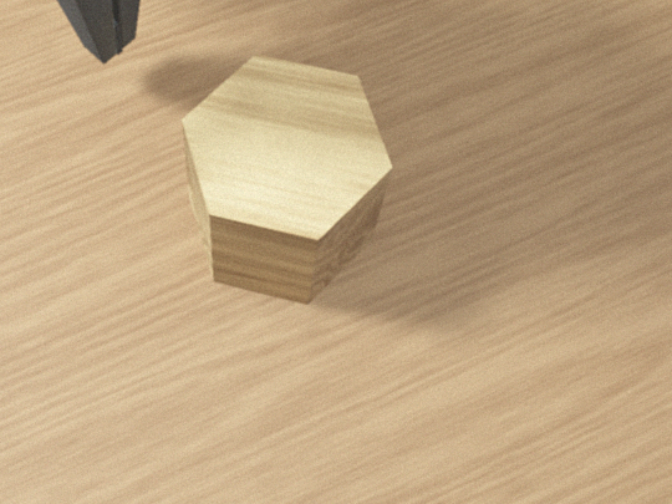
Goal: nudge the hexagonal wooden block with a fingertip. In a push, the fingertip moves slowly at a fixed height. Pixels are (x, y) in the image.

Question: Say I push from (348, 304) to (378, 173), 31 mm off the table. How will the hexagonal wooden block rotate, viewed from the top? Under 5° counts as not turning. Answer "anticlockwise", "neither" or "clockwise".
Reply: anticlockwise
